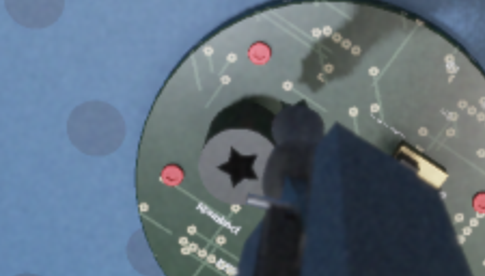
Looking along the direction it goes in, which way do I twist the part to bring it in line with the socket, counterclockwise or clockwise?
Twist it 19.7° clockwise.
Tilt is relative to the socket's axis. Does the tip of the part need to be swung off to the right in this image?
Yes.
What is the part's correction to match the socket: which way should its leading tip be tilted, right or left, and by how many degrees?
Right, 4.8 degrees
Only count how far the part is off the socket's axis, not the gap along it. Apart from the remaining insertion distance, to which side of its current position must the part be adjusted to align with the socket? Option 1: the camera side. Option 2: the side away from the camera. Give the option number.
2
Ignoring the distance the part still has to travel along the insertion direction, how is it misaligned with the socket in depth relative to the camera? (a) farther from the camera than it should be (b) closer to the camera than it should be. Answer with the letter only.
b
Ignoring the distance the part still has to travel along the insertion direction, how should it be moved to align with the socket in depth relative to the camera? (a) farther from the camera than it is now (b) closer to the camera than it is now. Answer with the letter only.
a
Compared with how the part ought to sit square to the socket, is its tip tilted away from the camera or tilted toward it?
Away from the camera
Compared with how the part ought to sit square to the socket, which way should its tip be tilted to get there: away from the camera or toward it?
Toward it
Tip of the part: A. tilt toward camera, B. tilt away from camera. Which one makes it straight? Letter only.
A
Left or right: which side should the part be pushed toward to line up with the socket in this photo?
left
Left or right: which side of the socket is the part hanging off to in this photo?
right
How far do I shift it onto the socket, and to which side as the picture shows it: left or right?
7.8 mm to the left
